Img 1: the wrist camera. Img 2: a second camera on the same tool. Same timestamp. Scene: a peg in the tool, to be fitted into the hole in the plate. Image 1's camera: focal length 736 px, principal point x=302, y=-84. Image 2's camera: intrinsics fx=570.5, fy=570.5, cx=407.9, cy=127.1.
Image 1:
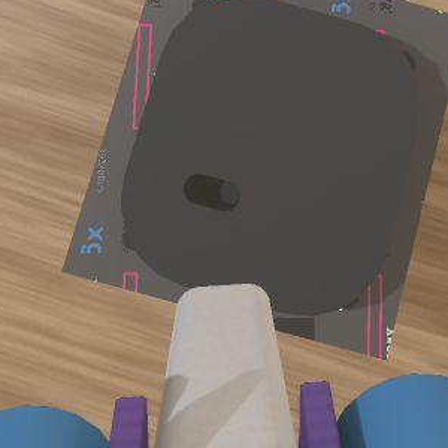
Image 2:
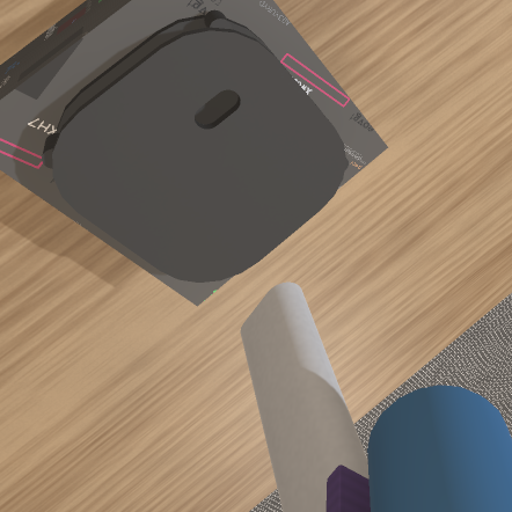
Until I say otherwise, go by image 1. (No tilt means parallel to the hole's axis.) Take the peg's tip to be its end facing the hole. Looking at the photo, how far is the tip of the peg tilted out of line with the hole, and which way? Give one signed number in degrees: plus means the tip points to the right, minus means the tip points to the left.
-3°

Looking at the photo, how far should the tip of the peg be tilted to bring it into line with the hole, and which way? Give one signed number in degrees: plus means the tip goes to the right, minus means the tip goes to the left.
3°

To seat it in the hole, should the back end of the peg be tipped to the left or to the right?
left

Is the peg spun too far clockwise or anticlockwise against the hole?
anticlockwise

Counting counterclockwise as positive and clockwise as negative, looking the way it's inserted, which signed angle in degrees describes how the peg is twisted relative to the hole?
17°

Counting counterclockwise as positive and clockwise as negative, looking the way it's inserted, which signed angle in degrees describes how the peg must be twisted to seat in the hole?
-17°

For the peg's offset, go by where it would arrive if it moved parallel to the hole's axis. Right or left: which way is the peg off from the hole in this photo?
It's off to the right.
